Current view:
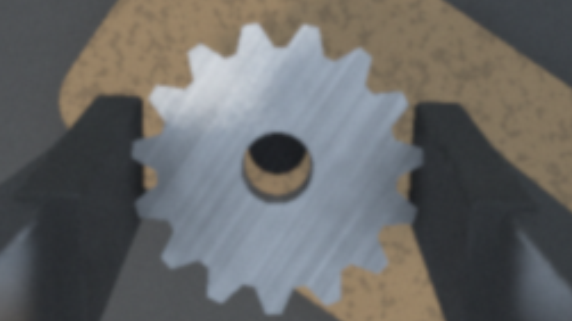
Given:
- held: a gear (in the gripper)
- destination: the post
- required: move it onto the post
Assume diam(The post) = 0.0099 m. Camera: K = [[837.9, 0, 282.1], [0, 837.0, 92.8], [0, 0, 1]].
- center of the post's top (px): (277, 144)
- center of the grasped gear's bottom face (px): (277, 161)
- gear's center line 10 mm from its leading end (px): (277, 166)
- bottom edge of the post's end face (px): (277, 174)
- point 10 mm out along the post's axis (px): (278, 148)
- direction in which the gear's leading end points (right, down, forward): [0.00, 0.01, 1.00]
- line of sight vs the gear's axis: 4.2°
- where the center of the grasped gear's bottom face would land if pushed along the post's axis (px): (277, 159)

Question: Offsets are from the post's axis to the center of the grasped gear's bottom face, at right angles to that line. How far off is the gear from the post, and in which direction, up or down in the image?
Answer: 2.4 mm down

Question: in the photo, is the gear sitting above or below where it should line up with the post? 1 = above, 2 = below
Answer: 2
